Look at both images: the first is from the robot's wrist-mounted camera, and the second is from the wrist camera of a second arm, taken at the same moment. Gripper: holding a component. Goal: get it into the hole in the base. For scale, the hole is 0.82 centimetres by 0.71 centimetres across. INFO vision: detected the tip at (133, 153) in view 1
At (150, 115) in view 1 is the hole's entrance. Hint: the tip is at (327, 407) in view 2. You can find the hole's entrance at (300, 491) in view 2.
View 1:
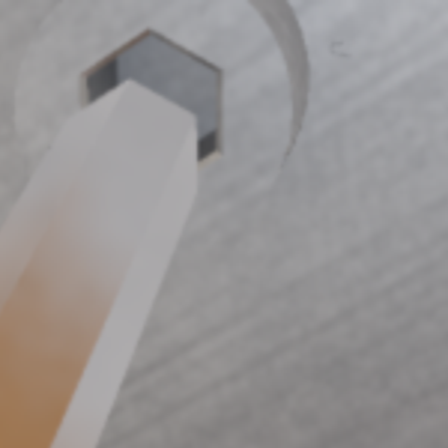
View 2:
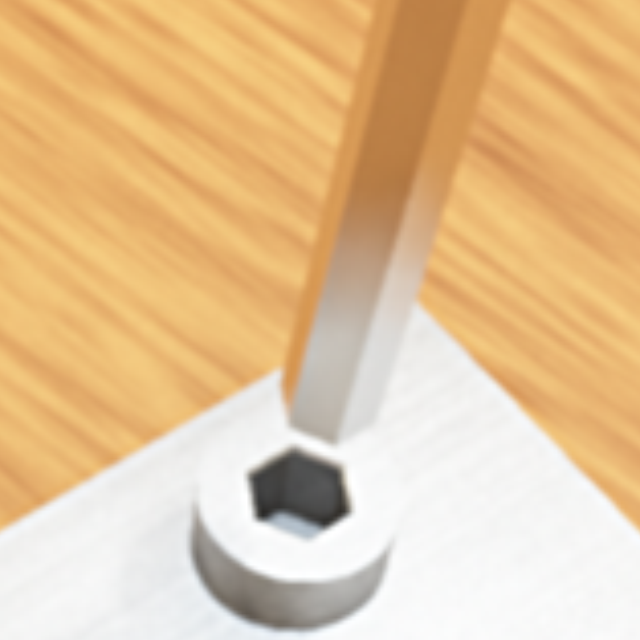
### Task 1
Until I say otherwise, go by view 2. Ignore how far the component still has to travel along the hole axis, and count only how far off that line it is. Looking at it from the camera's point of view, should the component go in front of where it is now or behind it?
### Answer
front
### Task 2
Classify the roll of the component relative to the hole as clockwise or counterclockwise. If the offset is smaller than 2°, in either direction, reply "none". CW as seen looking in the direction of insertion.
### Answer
none
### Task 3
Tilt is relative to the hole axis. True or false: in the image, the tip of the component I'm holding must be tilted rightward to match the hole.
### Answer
True
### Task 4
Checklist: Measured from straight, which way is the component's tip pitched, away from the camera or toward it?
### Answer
The tip is pitched 2° away from the camera.
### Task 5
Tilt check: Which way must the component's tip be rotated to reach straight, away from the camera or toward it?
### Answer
The tip must be rotated 2° toward the camera.
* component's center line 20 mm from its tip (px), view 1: (64, 292)
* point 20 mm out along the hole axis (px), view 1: (76, 214)
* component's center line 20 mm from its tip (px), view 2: (374, 240)
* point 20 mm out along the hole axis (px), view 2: (330, 328)
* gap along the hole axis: 10 mm
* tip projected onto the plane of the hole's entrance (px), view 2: (311, 486)
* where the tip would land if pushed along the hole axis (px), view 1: (167, 107)
